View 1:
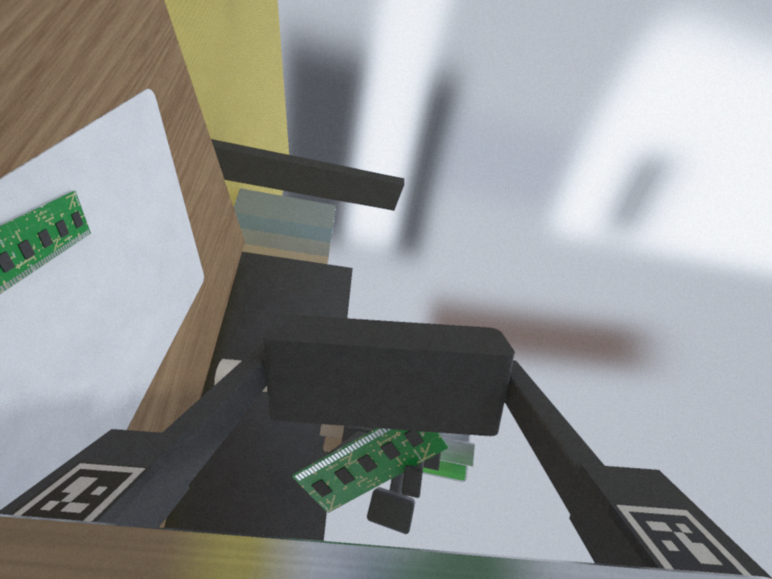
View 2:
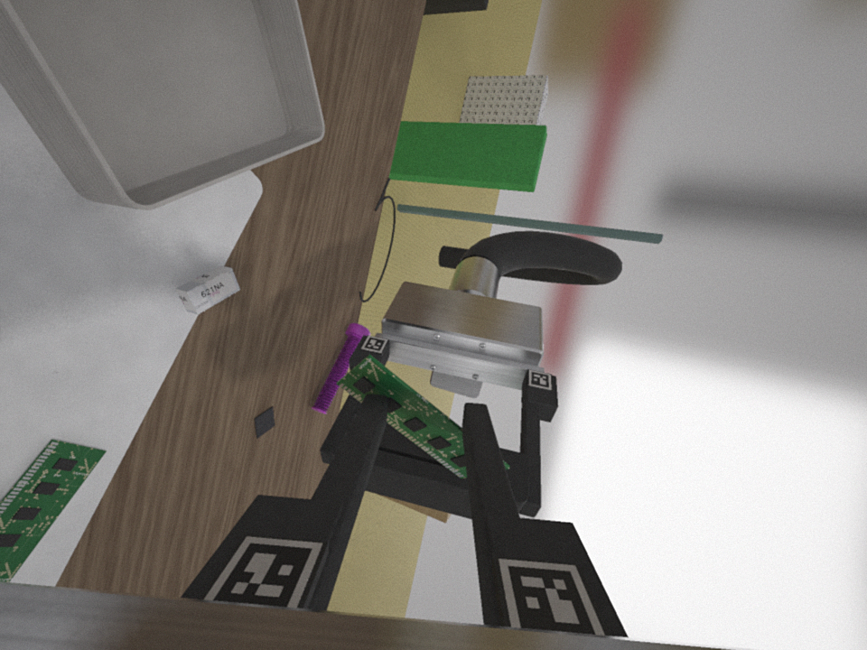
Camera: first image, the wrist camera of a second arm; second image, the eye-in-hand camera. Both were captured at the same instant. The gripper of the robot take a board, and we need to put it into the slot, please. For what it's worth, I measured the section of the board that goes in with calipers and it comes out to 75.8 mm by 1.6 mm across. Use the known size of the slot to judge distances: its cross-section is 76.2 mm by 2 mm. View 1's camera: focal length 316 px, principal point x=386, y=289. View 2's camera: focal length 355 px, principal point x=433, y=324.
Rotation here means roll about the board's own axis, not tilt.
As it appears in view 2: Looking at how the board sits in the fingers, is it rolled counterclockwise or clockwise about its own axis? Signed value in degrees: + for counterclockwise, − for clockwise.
-21

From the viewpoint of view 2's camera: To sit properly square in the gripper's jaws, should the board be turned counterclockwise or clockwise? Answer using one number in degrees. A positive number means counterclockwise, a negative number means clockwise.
21

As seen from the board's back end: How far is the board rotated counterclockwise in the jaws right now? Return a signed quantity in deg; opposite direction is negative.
-21

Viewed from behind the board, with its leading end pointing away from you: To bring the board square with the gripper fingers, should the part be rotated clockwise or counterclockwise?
Counterclockwise
